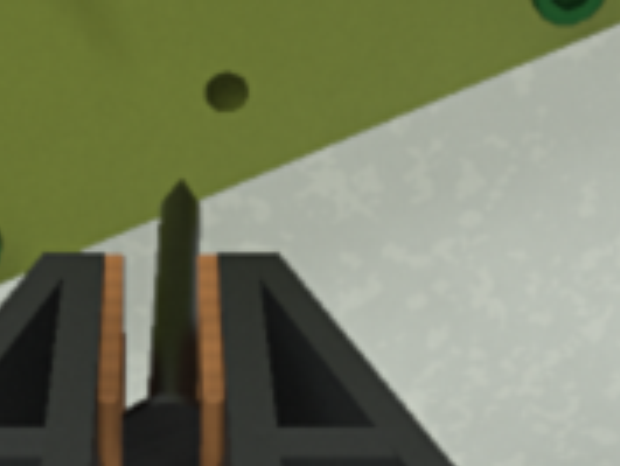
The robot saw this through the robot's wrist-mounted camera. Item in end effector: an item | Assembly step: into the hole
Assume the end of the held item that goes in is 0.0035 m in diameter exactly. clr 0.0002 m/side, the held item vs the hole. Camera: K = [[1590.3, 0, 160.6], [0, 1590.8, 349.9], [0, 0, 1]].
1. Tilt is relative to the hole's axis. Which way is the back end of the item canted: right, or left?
It's canted left.
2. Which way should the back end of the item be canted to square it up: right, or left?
It should be canted right.
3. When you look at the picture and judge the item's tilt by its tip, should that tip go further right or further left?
The tip should go further left.
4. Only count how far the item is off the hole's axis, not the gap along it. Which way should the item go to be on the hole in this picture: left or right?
right
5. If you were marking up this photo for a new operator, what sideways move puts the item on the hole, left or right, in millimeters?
Right, 4.2 mm
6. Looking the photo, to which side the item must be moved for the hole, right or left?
Right
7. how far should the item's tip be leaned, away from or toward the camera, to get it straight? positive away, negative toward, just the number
-2°
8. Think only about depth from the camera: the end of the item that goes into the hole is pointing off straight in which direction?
Away from the camera
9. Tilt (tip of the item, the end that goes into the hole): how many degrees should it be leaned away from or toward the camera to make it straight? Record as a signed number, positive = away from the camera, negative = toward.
-2°
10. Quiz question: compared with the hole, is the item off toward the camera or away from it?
Away from it
